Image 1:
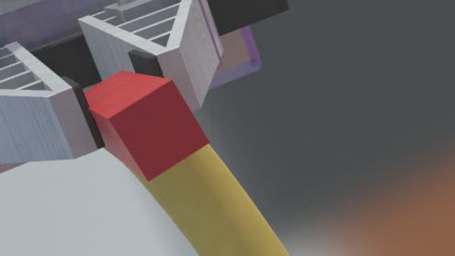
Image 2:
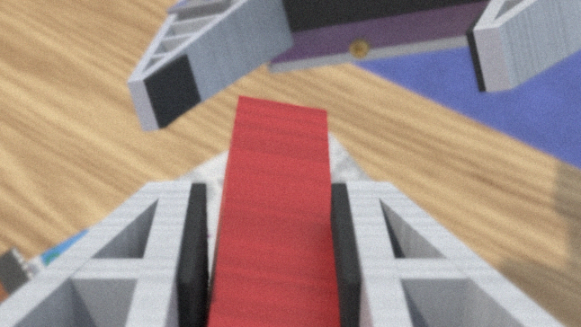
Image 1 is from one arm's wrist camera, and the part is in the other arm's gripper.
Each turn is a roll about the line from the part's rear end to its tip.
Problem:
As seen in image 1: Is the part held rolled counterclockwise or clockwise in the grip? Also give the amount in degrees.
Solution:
counterclockwise, 10°
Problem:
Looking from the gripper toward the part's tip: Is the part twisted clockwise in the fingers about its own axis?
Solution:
yes
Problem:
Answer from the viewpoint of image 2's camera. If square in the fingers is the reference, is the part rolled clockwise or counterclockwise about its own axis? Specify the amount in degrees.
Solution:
clockwise, 10°
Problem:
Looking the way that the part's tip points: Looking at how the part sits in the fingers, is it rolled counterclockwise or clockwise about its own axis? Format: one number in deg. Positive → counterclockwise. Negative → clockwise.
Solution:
-10
